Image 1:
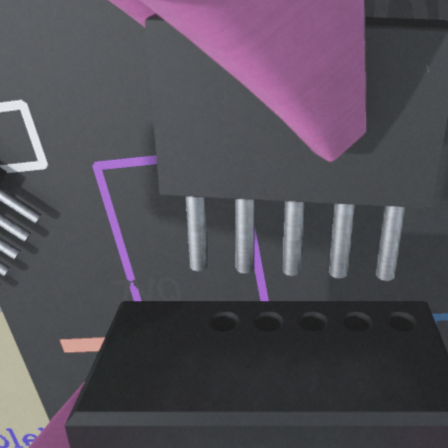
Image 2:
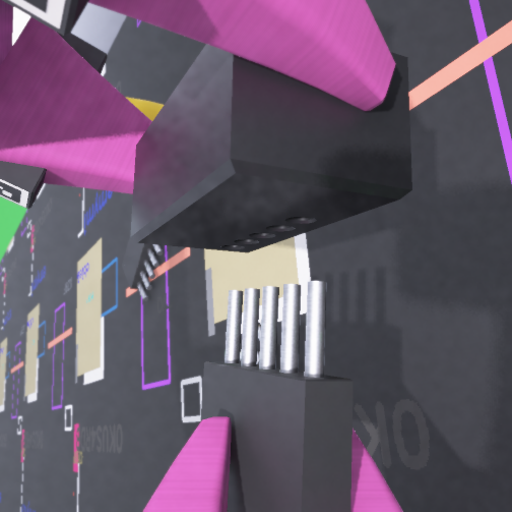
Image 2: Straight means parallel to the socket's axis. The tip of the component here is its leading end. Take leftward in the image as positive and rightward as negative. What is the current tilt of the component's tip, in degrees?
-1.8°

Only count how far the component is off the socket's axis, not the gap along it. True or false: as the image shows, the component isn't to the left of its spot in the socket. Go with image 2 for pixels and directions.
True

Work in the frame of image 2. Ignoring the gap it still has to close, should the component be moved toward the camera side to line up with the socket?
No
